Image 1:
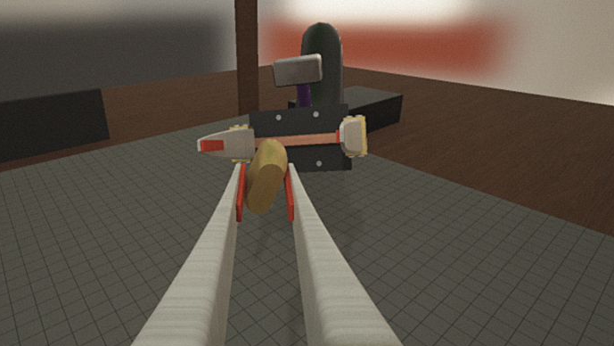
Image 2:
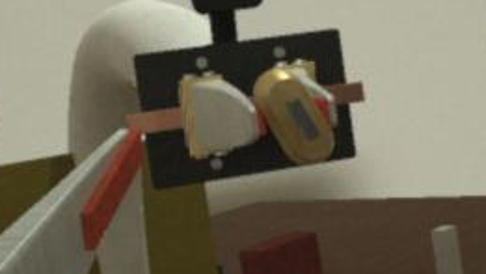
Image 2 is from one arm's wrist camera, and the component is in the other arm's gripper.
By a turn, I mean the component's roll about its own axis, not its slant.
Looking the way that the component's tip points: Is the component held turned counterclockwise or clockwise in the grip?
Clockwise
